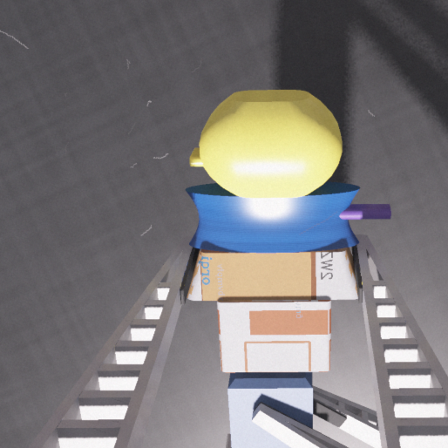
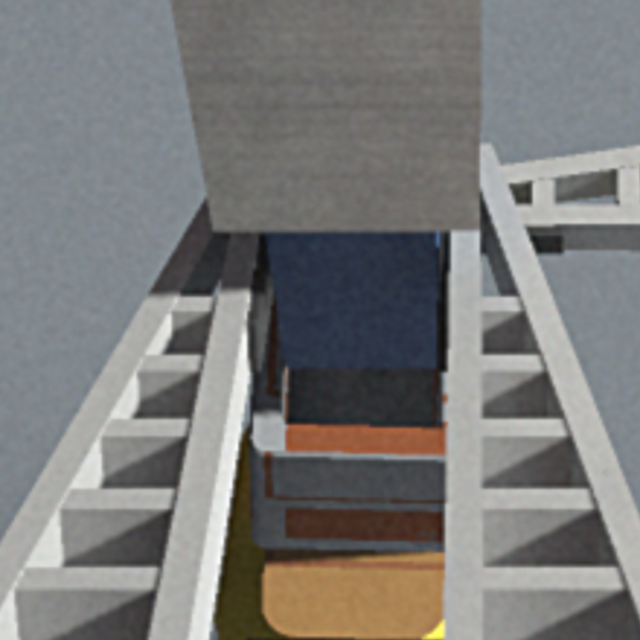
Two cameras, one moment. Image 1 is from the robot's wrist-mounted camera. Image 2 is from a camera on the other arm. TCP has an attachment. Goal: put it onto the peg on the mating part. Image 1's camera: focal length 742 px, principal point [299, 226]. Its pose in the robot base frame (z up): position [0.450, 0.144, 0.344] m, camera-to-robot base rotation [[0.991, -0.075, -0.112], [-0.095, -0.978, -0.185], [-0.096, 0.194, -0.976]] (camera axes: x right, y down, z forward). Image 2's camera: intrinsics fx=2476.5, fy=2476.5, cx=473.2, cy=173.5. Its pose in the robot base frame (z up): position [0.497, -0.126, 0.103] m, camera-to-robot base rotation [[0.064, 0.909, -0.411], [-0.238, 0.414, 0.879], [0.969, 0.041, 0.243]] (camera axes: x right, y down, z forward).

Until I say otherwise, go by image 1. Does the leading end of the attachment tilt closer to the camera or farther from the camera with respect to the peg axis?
closer

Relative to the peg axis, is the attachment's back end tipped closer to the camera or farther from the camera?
farther

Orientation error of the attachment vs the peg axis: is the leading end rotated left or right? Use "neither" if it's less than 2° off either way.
neither

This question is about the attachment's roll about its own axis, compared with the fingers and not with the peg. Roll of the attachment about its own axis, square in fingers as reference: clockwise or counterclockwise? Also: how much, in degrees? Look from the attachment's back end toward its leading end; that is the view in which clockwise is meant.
0°

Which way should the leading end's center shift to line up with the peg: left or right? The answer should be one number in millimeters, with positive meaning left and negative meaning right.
1.9

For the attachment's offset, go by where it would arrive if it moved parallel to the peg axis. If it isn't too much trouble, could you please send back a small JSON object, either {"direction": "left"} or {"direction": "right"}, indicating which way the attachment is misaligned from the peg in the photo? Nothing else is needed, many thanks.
{"direction": "right"}

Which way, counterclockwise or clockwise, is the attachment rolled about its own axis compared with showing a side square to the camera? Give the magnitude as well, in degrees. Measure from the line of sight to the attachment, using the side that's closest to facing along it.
3° clockwise
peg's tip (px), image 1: [270, 368]
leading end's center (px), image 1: [277, 354]
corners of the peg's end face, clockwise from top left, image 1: [237, 360], [305, 359], [305, 378], [235, 378]
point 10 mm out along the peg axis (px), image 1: [269, 339]
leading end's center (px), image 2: [366, 298]
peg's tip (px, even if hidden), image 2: [367, 253]
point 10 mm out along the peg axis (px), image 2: [371, 306]
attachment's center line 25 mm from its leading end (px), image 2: [358, 418]
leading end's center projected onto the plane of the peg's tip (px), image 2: [364, 273]
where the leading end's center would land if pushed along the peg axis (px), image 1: [277, 368]
